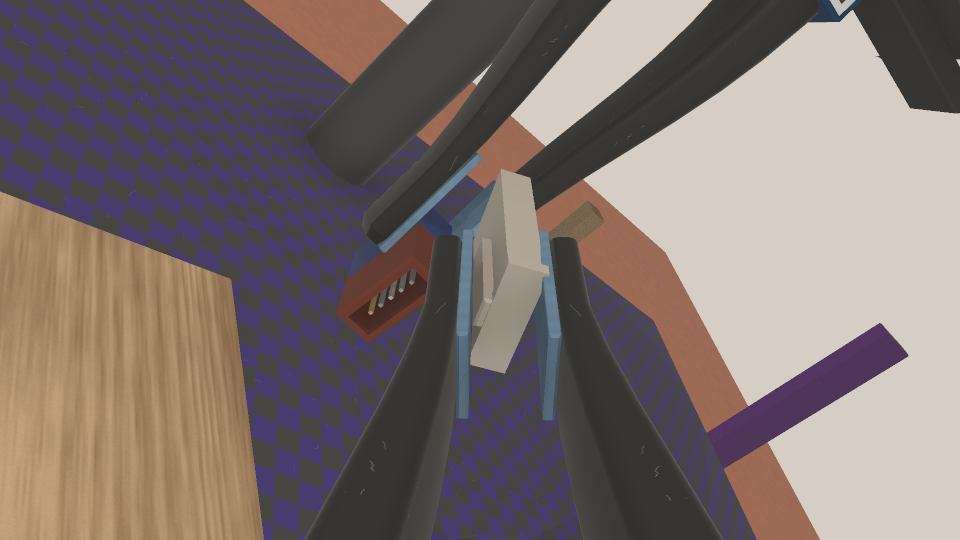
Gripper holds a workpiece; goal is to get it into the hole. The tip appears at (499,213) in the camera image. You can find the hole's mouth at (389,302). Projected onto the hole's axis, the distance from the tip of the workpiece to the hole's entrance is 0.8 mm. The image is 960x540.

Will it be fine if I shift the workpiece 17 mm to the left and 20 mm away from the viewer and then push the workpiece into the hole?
Not yet. Turn the workpiece 31° clockwise, as seen from its tail end. Then make that move, and push it straight in.

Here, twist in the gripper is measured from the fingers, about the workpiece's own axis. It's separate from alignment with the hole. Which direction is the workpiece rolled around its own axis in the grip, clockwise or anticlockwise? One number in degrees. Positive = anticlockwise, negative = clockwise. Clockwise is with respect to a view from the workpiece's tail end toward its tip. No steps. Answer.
-18
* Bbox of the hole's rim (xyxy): [347, 268, 432, 335]
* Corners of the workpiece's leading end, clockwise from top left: (500,168), (530,177), (498,256), (470,248)
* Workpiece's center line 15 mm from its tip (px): (502,262)
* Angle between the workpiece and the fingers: 2°
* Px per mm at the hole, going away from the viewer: 4.7
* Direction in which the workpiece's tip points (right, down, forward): [-0.01, -0.53, 0.85]
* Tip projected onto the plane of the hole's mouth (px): (499,211)
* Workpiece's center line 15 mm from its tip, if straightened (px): (500,259)
